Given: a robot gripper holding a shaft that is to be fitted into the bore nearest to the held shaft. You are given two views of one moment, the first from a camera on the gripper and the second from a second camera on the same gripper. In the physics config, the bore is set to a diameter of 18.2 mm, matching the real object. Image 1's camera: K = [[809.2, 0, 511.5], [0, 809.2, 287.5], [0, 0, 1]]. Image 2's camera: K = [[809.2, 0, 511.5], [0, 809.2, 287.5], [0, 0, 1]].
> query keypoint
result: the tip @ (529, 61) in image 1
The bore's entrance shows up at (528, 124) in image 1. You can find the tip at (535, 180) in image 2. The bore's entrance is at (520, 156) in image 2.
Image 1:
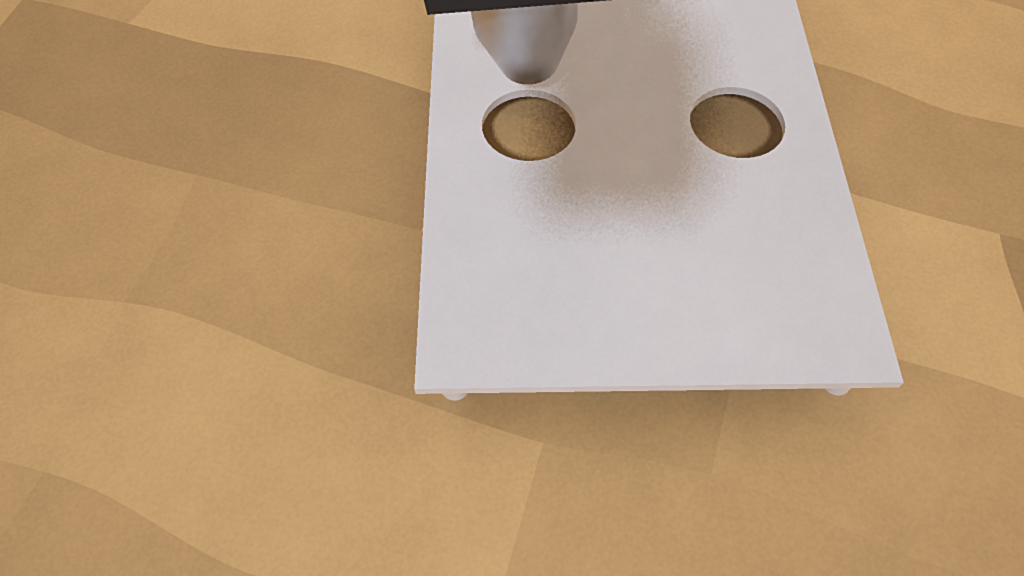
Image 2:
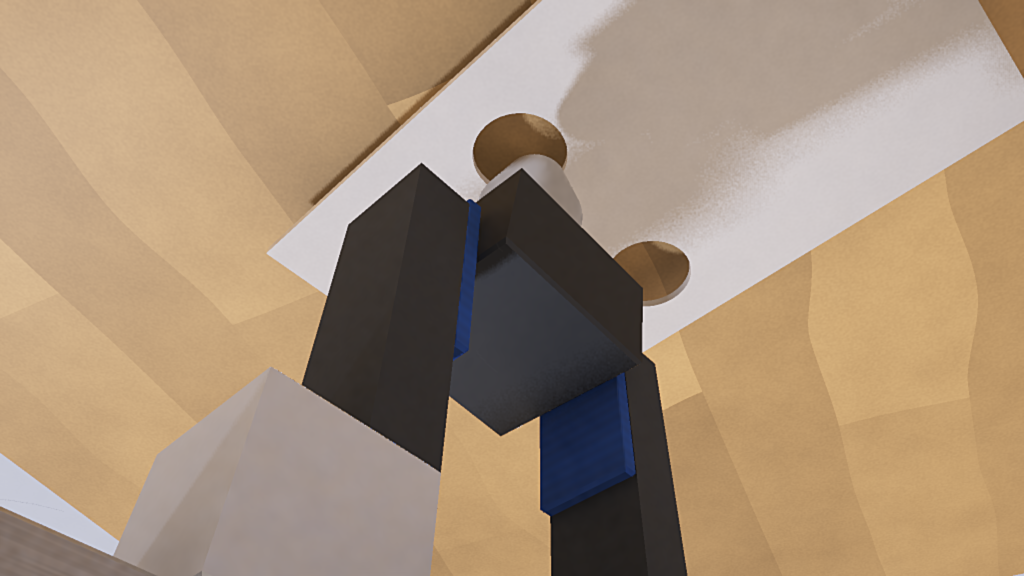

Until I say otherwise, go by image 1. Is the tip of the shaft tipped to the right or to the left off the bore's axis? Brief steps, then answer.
Tip at (529, 61)
10 mm back along its center line: (525, 21)
If it were straight, that would be at (530, 17)
The difference has a component of 4.8 px to the left
At about 5.85 px/mm, that's 4.8 / 5.85 = 0.8 mm
Its rear end leans asin(0.8 / 10) = 5° that way, so its tip points to the right
Final answer: right
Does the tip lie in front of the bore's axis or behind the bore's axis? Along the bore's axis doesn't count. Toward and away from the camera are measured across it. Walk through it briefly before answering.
Image 1: tip at (529, 61), bore at (528, 124)
Image 2: tip at (535, 180), bore at (520, 156)
Let g be the gap along the axis, d the offset away from image 1's camera, and s the offset to the right in image 1
s ≈ -0.1 mm
In image 1 it looks 11.2 mm out along the axis: 0.67 g + 0.74 d = 11.2
In image 2 it looks 4.3 mm out along the axis: 0.52 g - 0.56 d + 0.65 s = 4.3
Solving: g = 12.5 mm, d = 3.8 mm
Final answer: behind
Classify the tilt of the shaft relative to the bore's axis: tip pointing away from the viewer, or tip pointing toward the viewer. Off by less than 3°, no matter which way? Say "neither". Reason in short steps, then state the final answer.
If it were straight, the shaft would be seen about 46° from end-on
It's seen about 42° from end-on
Its rear end leans 46 - 42 = 4° toward the viewer, so its tip points away from the viewer
Final answer: away
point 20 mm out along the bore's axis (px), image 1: (530, 44)
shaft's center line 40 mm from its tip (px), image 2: (505, 335)
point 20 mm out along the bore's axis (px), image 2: (520, 216)
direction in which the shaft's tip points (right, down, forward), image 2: [0.13, -0.64, 0.76]
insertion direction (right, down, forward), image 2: [0.01, -0.65, 0.76]
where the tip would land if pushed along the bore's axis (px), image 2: (534, 144)
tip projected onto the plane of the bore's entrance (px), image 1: (528, 109)
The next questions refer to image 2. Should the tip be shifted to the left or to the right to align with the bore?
left
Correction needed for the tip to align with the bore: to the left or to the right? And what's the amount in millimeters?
left, 2.8 mm
